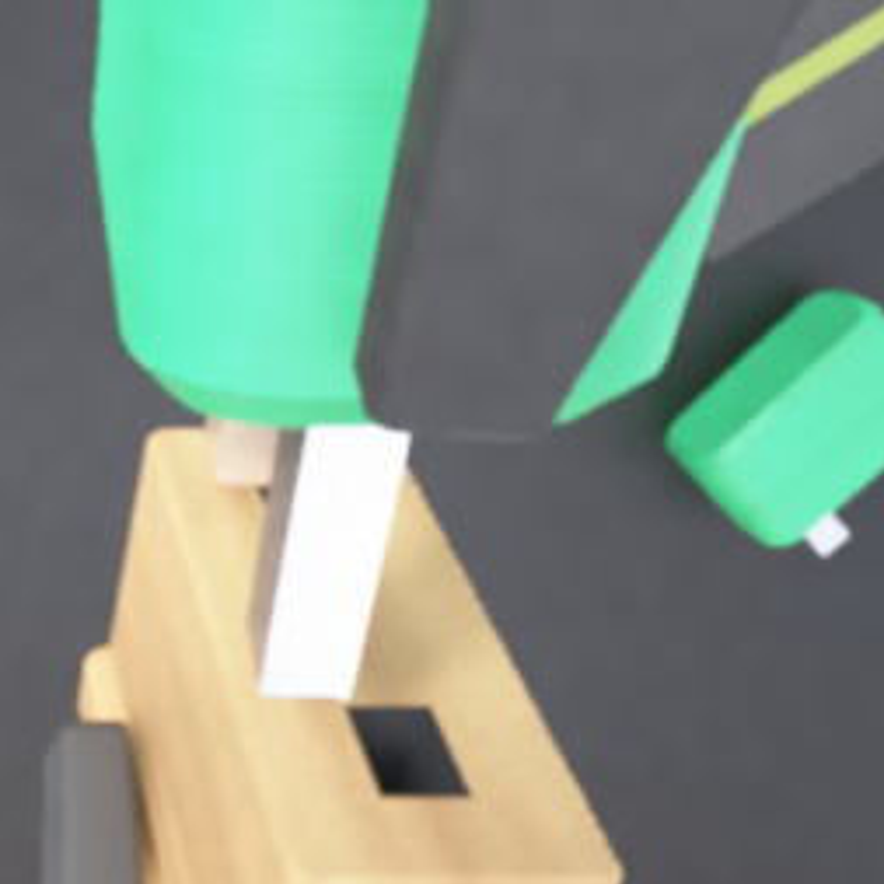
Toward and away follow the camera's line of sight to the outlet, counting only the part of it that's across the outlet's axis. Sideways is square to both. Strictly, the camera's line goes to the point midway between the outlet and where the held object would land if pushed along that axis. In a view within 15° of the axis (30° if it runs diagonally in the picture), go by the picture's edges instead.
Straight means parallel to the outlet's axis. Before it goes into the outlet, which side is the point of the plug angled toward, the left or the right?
It's angled toward the right.
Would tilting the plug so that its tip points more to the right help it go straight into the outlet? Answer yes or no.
no
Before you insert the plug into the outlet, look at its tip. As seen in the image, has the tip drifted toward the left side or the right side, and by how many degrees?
The right side, 4 degrees
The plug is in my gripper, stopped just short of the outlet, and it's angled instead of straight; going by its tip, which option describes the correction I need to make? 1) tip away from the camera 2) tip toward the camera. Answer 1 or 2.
1
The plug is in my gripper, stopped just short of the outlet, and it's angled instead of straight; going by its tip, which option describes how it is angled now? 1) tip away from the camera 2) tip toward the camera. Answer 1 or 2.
2
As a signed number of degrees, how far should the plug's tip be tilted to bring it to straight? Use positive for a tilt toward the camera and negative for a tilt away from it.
-4°
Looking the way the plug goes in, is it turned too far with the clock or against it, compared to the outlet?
With it
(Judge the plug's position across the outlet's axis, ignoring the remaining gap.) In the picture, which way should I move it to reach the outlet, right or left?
right
